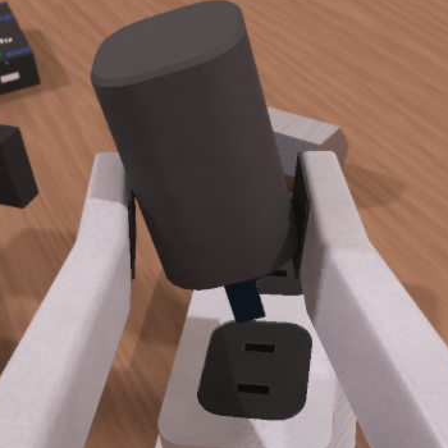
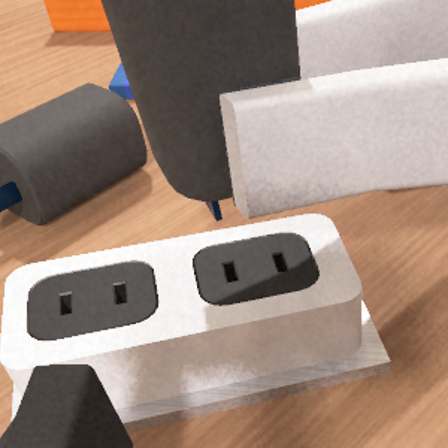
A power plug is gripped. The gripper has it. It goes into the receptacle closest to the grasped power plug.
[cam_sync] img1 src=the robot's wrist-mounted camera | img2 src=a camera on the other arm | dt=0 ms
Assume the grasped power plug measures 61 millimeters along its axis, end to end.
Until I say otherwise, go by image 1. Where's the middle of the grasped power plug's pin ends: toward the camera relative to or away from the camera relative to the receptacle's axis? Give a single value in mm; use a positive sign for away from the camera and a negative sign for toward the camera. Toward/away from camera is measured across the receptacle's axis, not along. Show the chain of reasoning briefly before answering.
Image 1: lower end at [249, 300], receptacle at [255, 366]
Image 2: lower end at [240, 202], receptacle at [255, 266]
Let g be the gap along the axis, d the offset away from image 1's camera, and s the offset to the right in image 1
s ≈ -0.4 mm
In image 1 it looks 14.2 mm out along the axis: 0.67 g + 0.74 d = 14.2
In image 2 it looks 14.8 mm out along the axis: 0.78 g - 0.17 d + 0.6 s = 14.8
Solving: g = 19.6 mm, d = 1.4 mm
Final answer: +1.4

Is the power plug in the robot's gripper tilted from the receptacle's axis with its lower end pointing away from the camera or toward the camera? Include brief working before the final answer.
If it were straight, the power plug would be seen about 47° from end-on
It's seen about 53° from end-on
Its rear end leans 53 - 47 = 6° away from the camera, so its lower end points toward the camera
Final answer: toward

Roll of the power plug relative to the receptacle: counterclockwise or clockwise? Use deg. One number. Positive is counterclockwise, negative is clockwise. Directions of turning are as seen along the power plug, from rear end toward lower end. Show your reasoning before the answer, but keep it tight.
Across its lower end, its midline runs from [235, 303] to [263, 297]
Matched to the receptacle, that would run from [235, 301] to [263, 299]
So it's rolled about 12° counterclockwise
Final answer: +12

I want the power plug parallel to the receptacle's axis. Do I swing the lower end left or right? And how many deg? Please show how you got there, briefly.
Lower end at [249, 300]
50 mm back along its center line: [182, 91]
If it were straight, that would be at [233, 92]
The difference has a component of 51.4 px left
At about 5.61 px/mm, that's 51.4 / 5.61 = 9.2 mm
Its rear end leans asin(9.2 / 50) = 11° that way, so its lower end points right
Final answer: 11° left

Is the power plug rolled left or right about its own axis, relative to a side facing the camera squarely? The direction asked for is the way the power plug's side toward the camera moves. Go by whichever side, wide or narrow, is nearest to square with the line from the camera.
left
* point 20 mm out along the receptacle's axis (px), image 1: [251, 303]
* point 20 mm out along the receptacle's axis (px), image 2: [244, 198]
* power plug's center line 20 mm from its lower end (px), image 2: [225, 130]
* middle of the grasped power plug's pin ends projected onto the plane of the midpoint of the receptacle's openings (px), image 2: [251, 269]
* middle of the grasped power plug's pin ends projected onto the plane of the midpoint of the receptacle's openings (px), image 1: [254, 362]

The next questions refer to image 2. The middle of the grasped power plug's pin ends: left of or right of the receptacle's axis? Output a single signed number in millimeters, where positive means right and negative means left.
-1.2

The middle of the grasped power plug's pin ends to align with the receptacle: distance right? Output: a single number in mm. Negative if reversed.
+1.2
